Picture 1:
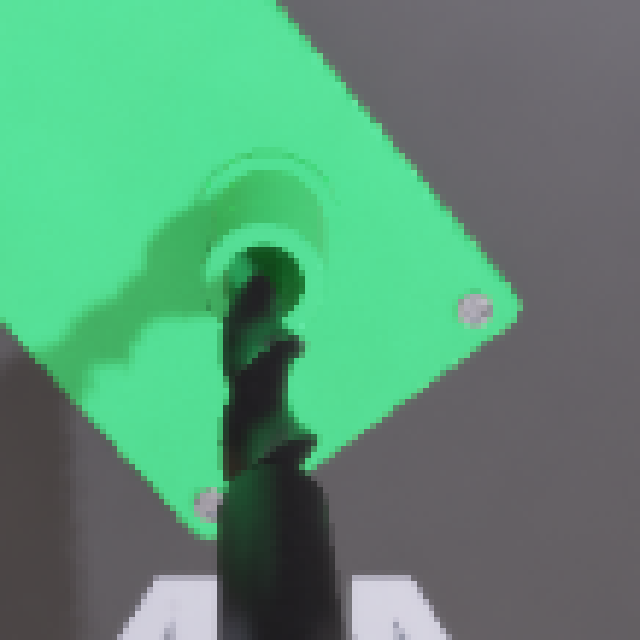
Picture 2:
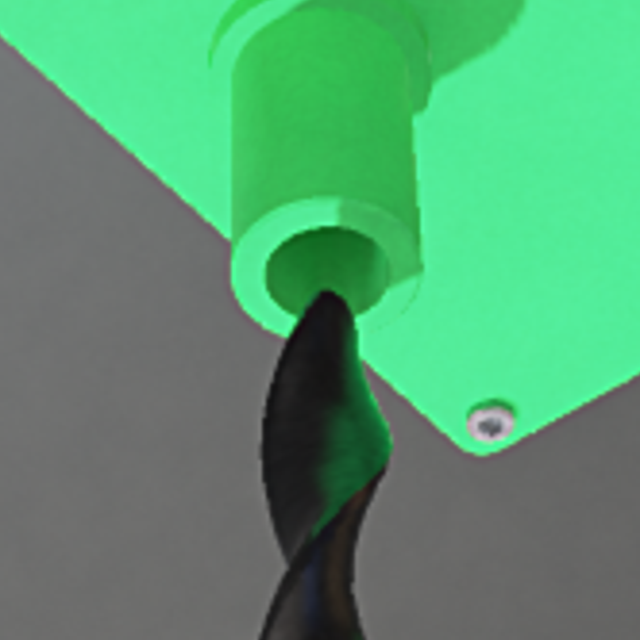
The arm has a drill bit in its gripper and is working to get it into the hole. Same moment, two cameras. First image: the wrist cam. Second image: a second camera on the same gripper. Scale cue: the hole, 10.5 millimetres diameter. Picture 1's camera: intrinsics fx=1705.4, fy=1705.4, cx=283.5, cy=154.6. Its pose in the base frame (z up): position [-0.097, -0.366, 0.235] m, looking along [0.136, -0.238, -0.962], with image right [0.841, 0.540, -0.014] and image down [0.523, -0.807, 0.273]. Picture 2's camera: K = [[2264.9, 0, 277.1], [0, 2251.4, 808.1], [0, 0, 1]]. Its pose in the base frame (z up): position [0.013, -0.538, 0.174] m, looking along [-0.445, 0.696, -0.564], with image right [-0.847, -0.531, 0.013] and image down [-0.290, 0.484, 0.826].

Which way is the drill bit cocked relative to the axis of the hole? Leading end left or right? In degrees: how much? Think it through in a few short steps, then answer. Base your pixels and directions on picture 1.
Leading end at (262, 310)
50 mm back along its center line: (272, 499)
If it were straight, that would be at (247, 503)
The difference has a component of 24.2 px right
At about 10.65 px/mm, that's 24.2 / 10.65 = 2.3 mm
Its tail end leans asin(2.3 / 50) = 3° that way, so its leading end points left
=> Left, 3°
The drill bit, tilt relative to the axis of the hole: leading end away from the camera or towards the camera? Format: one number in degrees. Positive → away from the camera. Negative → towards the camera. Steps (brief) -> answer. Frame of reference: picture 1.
If it were straight, the drill bit would be seen about 21° from end-on
It's seen about 21° from end-on
Its tail end leans 21 - 21 = 0°
=> 0
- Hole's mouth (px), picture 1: (263, 283)
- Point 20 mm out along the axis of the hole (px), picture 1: (259, 343)
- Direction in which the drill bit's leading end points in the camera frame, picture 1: [-0.03, -0.27, 0.96]
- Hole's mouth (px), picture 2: (327, 275)
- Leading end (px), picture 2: (329, 335)
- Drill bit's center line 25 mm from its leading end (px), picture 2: (323, 575)
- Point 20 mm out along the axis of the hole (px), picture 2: (334, 453)
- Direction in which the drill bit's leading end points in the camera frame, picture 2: [0.03, -0.83, 0.56]
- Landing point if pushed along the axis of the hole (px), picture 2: (327, 269)
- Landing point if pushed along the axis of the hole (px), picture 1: (263, 288)
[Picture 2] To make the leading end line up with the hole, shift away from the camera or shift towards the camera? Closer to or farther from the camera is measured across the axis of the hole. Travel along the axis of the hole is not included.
Away
